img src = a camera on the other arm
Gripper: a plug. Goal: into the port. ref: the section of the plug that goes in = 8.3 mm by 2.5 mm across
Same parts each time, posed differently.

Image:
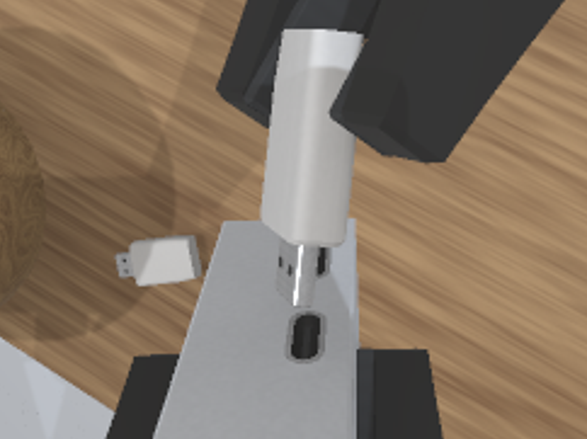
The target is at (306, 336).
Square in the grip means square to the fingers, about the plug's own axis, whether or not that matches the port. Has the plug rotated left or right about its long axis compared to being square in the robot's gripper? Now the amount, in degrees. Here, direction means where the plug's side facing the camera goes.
Left, 17 degrees

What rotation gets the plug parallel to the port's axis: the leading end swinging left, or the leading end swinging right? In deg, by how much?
Right, 9 degrees

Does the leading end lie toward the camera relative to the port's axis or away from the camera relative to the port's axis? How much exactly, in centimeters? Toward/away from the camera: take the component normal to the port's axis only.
Toward, 0.22 cm

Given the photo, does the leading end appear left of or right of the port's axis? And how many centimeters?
Left, 0.12 cm

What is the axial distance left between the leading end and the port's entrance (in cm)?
0.63 cm

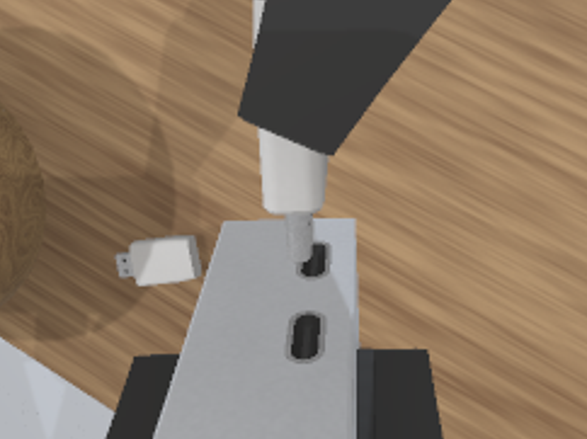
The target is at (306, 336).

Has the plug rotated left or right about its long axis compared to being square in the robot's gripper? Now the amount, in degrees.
0 degrees

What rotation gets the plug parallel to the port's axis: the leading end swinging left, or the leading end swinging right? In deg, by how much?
0 degrees

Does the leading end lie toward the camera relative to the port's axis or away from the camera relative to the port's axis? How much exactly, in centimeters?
0.00 cm

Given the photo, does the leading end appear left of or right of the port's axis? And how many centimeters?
0.00 cm

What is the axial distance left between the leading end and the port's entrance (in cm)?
1.13 cm

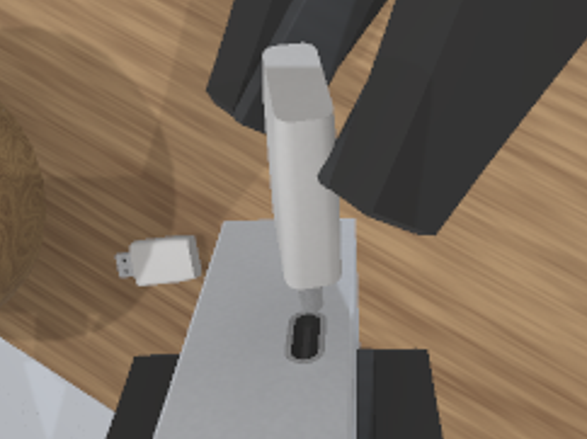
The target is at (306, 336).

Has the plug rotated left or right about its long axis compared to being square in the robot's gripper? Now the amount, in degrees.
Left, 24 degrees

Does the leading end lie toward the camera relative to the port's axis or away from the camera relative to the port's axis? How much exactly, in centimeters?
Away, 0.42 cm

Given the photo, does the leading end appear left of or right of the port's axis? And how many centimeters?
Right, 0.06 cm

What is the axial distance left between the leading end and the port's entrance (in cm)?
0.37 cm

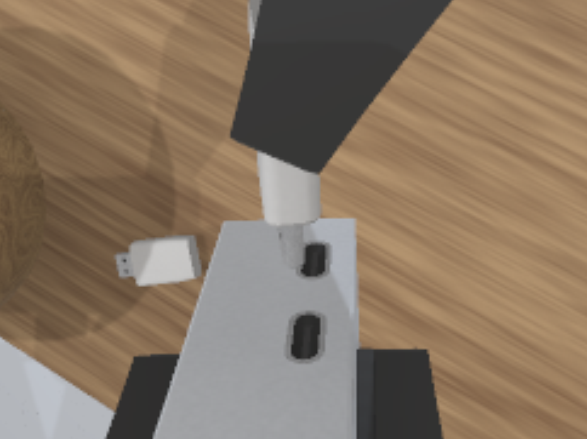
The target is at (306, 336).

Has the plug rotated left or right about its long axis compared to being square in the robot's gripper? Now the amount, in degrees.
Right, 10 degrees

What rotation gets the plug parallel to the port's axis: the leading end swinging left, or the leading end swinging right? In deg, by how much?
0 degrees

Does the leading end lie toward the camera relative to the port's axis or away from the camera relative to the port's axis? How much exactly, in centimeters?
Away, 0.60 cm

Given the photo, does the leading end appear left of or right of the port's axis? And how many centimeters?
Left, 0.11 cm

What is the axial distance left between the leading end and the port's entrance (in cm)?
0.77 cm

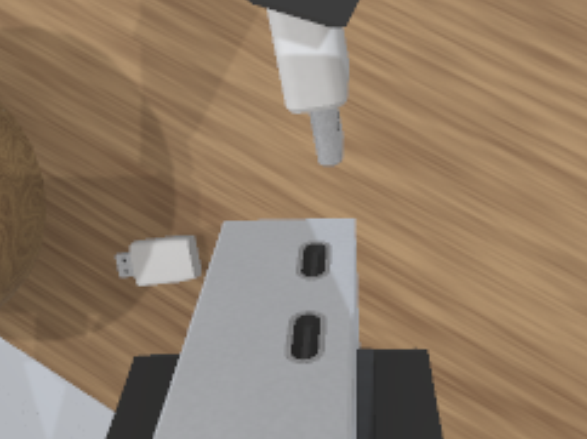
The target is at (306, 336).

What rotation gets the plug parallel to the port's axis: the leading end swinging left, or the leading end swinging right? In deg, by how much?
Left, 7 degrees

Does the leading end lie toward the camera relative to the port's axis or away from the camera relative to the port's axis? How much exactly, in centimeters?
Toward, 0.03 cm

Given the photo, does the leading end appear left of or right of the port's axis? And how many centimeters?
Right, 0.37 cm

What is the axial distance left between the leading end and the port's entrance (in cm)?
2.21 cm

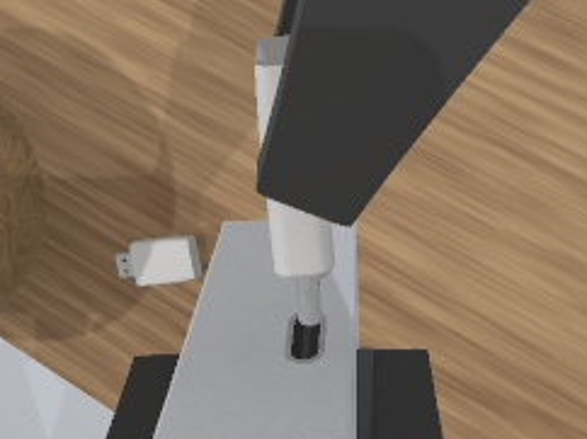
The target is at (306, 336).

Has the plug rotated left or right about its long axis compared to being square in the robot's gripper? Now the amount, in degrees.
0 degrees

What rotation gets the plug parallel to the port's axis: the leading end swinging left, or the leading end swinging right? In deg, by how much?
Left, 3 degrees

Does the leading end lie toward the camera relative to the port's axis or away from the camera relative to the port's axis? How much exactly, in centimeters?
Toward, 0.20 cm

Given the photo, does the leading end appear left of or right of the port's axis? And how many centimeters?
Right, 0.06 cm

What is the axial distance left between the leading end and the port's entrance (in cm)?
0.48 cm

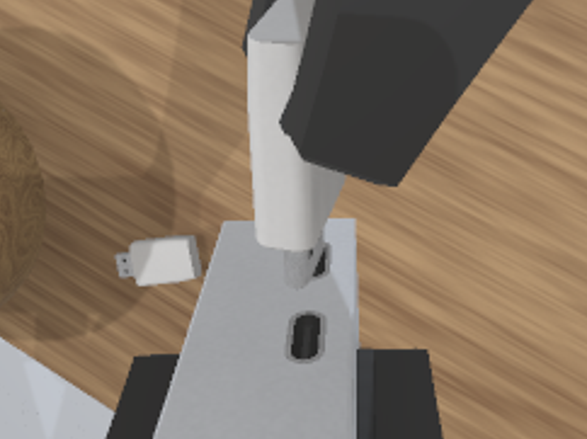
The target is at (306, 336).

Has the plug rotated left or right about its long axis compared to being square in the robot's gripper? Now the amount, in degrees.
Left, 29 degrees

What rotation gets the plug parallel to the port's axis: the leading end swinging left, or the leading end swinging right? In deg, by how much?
Right, 1 degree

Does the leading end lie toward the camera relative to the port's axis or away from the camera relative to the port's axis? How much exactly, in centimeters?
Toward, 0.28 cm

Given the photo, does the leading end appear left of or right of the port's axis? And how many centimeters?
Right, 0.03 cm

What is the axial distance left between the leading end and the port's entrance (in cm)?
1.04 cm
